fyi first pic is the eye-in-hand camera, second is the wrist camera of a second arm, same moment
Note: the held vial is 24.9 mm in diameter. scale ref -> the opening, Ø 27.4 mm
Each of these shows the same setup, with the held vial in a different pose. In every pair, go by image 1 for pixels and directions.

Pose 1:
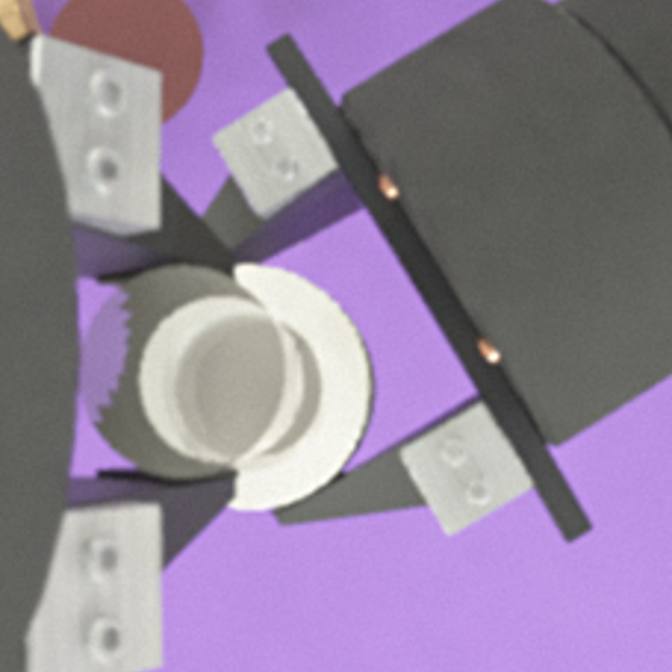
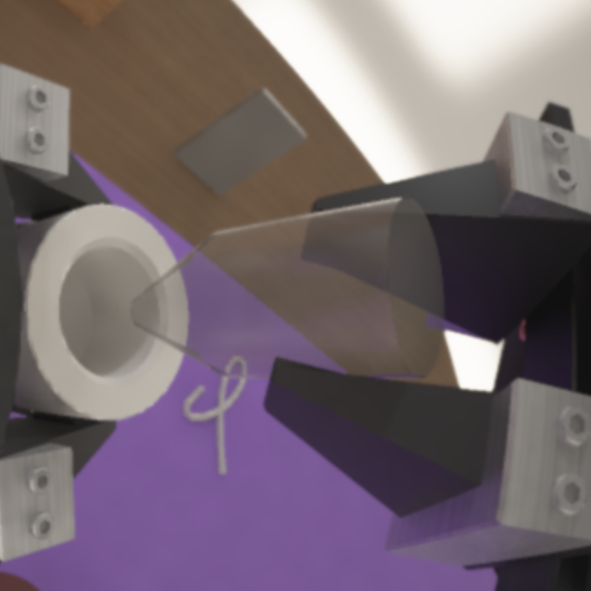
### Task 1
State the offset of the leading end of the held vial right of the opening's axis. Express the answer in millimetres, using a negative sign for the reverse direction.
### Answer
-0.3
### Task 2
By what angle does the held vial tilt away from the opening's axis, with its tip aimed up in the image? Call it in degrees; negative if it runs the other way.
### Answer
0
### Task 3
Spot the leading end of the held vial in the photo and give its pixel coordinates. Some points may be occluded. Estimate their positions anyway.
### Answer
[240, 383]
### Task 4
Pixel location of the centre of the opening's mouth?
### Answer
[246, 386]
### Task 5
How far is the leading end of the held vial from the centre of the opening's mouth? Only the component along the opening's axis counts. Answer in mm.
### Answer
6.9 mm

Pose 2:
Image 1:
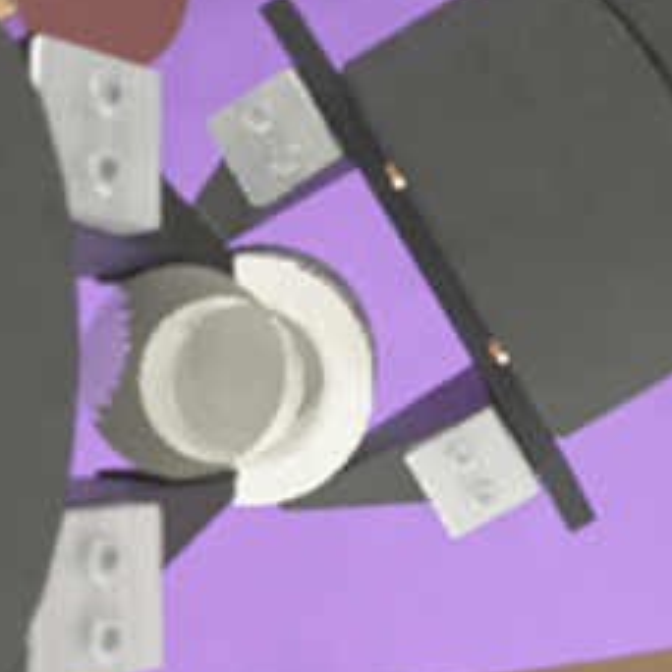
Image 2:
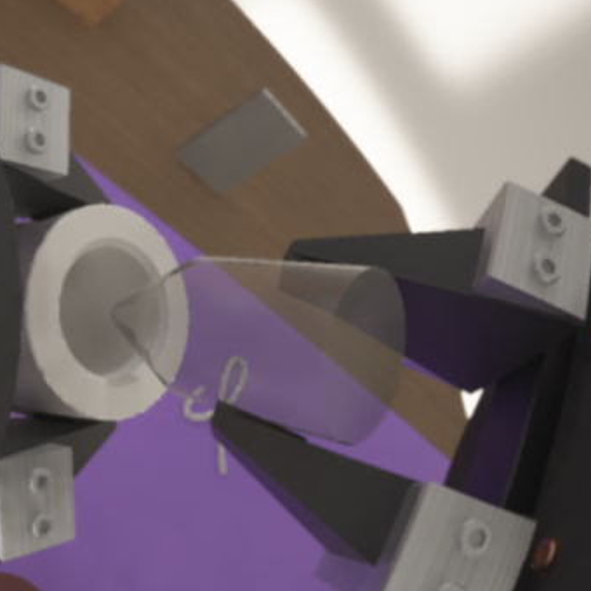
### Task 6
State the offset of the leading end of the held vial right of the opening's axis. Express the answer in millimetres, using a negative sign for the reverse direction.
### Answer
-1.1
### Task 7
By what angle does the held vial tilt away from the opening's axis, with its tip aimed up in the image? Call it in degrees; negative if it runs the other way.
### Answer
-11
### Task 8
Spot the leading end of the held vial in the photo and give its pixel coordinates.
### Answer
[240, 383]
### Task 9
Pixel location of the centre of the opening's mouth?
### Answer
[246, 382]
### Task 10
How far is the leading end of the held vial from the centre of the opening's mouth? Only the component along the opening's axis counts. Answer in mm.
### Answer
0.7 mm

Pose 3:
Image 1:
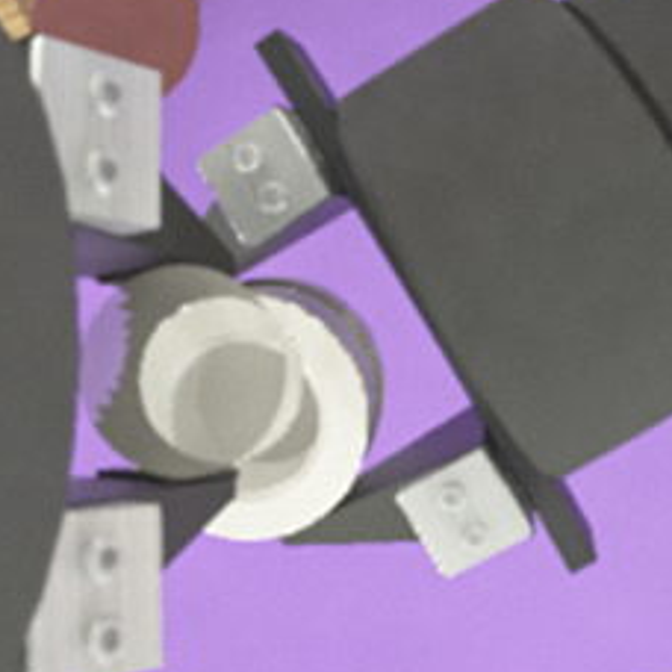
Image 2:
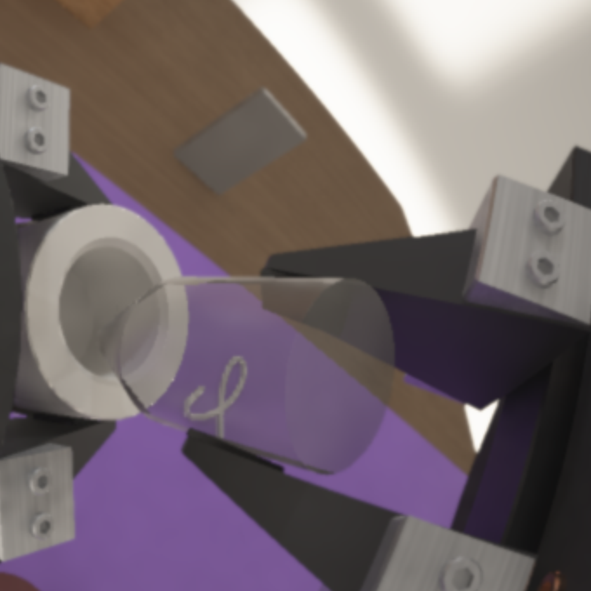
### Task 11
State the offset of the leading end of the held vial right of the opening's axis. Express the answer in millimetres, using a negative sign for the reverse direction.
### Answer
0.0
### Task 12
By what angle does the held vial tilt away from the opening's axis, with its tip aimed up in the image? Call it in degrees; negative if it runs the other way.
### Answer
-10
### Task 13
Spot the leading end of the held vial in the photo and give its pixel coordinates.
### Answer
[240, 383]
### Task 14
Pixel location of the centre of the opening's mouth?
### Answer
[241, 419]
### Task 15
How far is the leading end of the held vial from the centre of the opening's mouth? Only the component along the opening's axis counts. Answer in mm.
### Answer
1.1 mm

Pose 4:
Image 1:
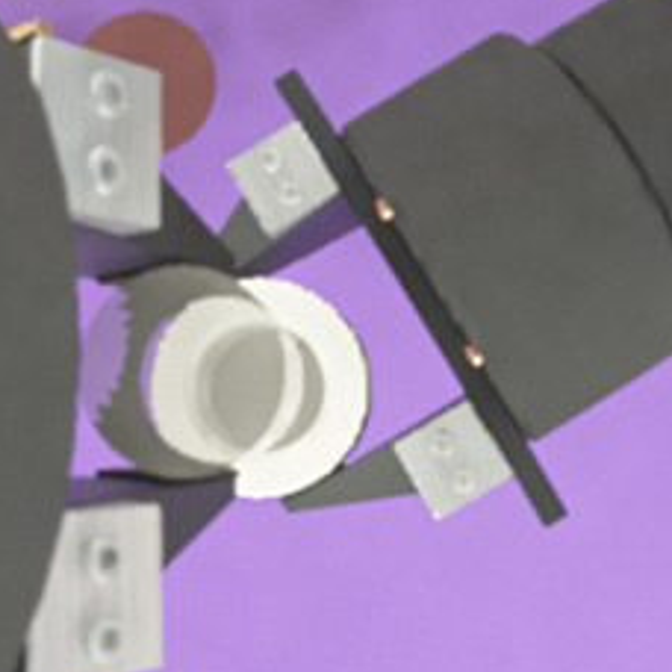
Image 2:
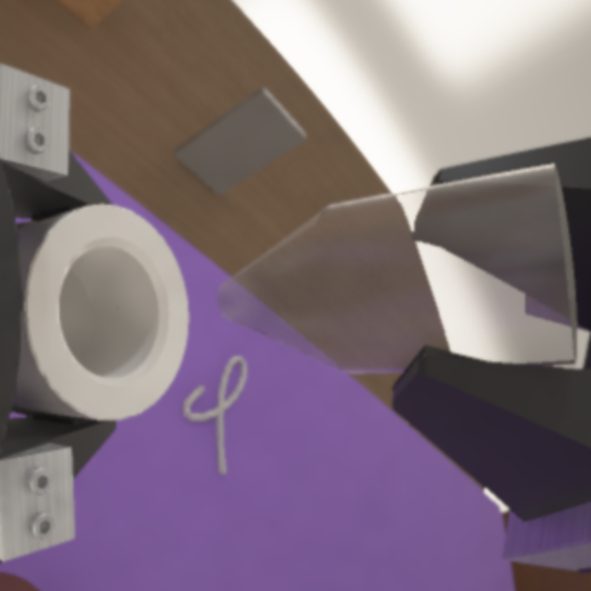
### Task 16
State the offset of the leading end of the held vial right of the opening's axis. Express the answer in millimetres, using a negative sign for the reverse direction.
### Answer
0.0
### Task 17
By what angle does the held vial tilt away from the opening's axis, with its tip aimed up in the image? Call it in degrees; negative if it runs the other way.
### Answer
0
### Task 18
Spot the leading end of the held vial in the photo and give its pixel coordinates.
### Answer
[240, 383]
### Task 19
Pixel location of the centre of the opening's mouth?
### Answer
[257, 387]
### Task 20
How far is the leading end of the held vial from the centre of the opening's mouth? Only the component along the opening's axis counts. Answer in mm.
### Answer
28.1 mm

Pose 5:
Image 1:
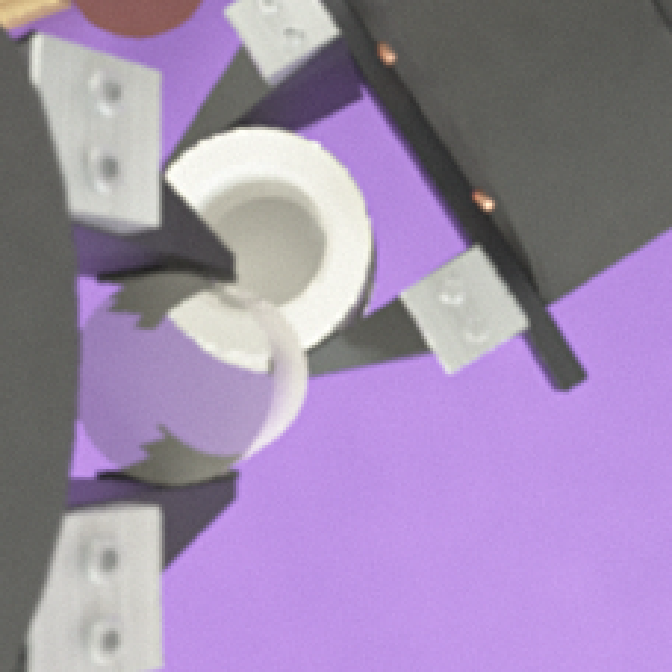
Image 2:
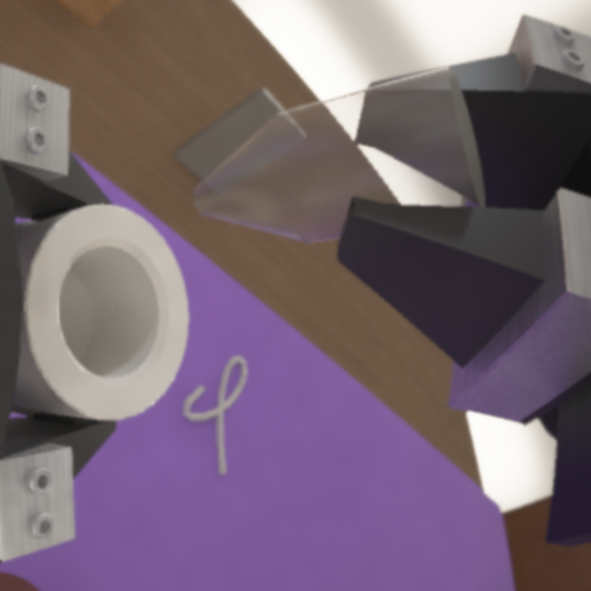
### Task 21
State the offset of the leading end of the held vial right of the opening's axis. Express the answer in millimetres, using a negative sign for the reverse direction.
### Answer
0.9
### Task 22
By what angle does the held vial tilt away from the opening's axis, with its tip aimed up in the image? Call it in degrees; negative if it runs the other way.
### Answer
4
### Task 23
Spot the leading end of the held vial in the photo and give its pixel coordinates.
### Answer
[250, 369]
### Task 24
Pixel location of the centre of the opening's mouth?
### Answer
[254, 239]
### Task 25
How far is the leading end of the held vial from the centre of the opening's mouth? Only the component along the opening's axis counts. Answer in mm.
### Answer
13.8 mm
